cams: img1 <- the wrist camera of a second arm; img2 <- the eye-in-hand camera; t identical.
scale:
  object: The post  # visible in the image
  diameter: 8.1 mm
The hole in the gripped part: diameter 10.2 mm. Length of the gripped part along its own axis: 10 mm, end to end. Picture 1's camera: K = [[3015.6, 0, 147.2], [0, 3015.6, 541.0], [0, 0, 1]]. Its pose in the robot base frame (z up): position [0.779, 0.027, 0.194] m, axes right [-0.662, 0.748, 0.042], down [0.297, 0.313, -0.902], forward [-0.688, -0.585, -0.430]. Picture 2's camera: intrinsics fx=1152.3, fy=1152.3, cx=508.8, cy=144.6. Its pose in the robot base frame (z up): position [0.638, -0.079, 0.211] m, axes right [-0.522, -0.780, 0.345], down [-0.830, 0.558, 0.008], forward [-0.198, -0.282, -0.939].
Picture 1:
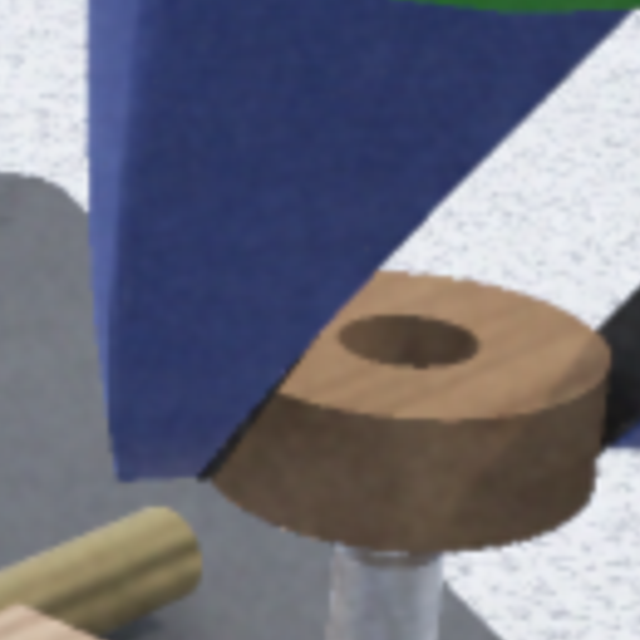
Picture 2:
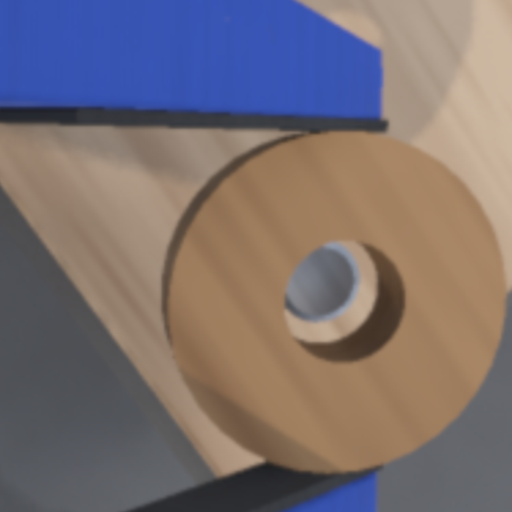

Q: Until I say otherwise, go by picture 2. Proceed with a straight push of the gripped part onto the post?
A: Not yet. Move the gripped part 1 mm right. Then slide it straight on.
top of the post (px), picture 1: (390, 536)
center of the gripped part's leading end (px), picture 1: (397, 470)
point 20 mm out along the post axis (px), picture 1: (412, 279)
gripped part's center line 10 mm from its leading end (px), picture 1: (408, 341)
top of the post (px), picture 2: (320, 281)
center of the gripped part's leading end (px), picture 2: (322, 286)
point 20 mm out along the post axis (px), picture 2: (367, 311)
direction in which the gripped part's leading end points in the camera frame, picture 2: [-0.35, -0.01, 0.94]
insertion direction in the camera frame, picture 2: [-0.34, -0.01, 0.94]
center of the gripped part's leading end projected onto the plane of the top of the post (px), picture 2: (311, 279)
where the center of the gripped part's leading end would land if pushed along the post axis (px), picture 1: (391, 541)
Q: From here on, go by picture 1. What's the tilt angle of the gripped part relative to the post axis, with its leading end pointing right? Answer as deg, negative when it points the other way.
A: 0
